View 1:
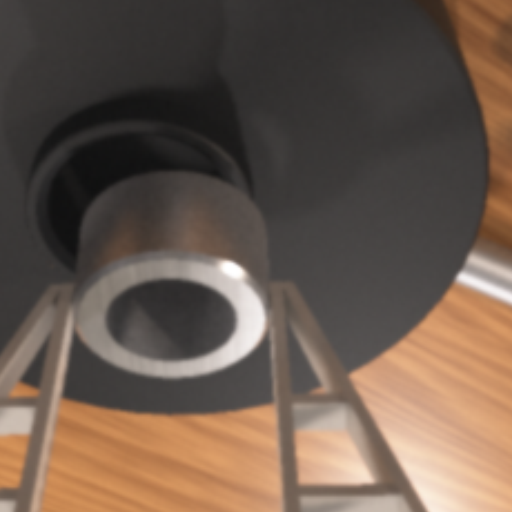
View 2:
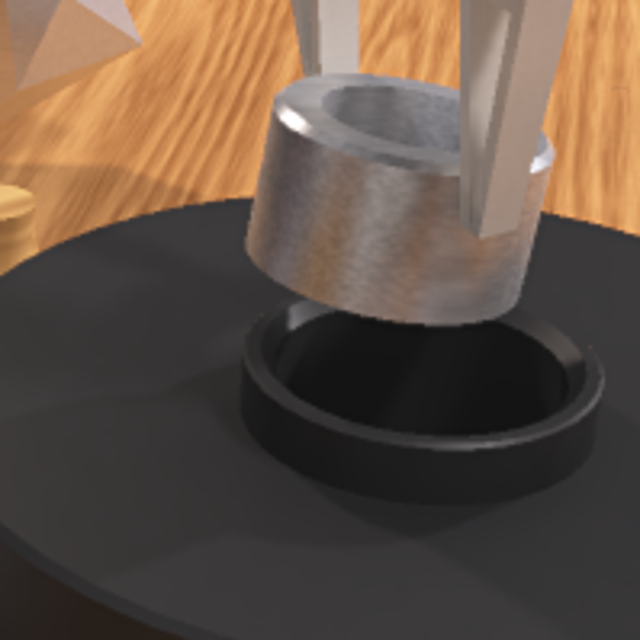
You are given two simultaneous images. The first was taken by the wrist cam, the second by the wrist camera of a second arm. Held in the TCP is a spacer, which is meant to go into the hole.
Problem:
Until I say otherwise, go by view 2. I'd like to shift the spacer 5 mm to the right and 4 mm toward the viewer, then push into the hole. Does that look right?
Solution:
No. Tilt the spacer's back end 6° to the left and 4° toward the viewer, pivoting on its leading end. Then make that move, and slide it straight in.
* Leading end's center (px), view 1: (174, 237)
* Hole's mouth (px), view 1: (139, 216)
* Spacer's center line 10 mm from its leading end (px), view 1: (172, 284)
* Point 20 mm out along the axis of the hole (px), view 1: (132, 297)
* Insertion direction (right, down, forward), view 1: [-0.02, -0.56, 0.83]
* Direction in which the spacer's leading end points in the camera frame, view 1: [-0.02, -0.66, 0.75]
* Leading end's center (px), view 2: (381, 265)
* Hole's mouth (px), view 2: (422, 355)
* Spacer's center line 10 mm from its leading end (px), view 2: (400, 180)
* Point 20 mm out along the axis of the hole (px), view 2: (440, 187)
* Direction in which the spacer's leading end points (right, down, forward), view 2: [-0.14, 0.89, 0.43]
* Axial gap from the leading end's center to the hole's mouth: 8 mm
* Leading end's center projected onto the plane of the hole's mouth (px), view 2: (375, 334)
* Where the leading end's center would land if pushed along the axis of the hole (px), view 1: (175, 204)

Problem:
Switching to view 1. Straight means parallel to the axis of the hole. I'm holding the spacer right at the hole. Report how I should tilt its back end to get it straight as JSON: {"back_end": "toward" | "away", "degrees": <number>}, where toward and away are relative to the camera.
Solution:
{"back_end": "toward", "degrees": 8}
